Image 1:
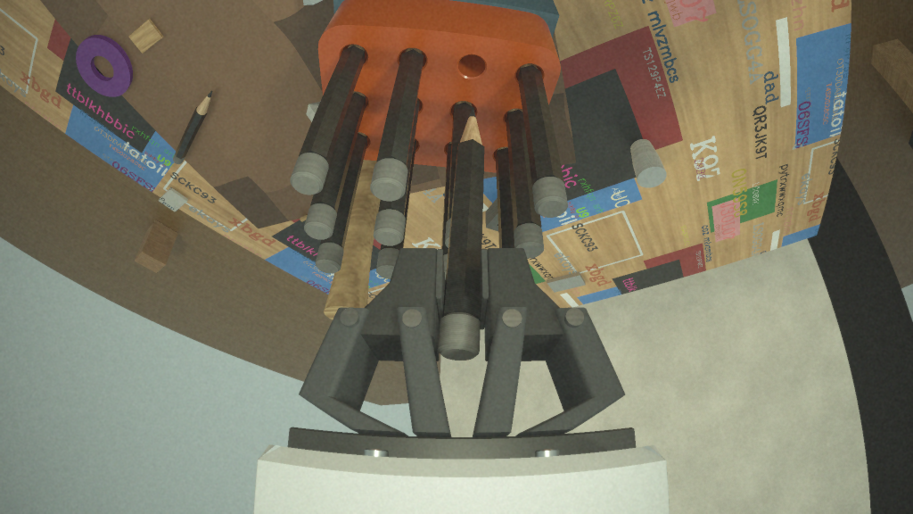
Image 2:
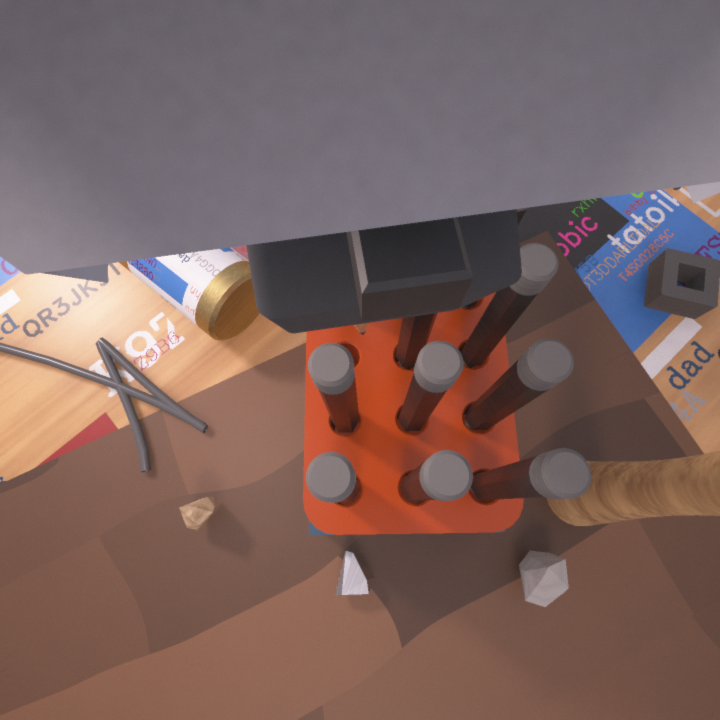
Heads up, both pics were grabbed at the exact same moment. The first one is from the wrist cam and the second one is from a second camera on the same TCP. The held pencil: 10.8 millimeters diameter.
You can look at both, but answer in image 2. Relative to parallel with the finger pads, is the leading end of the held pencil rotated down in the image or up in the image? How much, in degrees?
Up, 3.1 degrees
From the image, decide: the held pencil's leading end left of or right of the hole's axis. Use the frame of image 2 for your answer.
Right
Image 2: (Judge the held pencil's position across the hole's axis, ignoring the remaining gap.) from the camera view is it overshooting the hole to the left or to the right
to the right
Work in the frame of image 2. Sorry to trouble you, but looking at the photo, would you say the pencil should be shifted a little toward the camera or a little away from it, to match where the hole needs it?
toward
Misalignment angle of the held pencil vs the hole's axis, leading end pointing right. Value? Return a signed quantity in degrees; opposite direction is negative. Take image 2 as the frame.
1.8
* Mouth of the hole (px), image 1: [471, 66]
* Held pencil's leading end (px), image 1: [472, 110]
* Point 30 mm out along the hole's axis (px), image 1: [471, 108]
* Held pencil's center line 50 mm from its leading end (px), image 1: [467, 202]
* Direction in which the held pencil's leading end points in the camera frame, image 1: [0.06, -0.83, 0.55]
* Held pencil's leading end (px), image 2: [362, 333]
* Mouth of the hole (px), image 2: [345, 356]
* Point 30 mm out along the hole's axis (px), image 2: [341, 329]
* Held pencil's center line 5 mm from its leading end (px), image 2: [362, 329]
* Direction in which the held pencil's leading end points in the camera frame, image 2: [0.05, 0.26, 0.96]
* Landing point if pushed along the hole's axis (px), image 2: [363, 352]
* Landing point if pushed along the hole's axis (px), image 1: [472, 80]
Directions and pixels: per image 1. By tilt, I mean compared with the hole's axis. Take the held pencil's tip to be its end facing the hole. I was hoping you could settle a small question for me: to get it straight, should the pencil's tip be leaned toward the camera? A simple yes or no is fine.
Yes
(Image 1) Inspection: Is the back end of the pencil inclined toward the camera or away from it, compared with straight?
The back end is inclined 2.0° toward the camera.
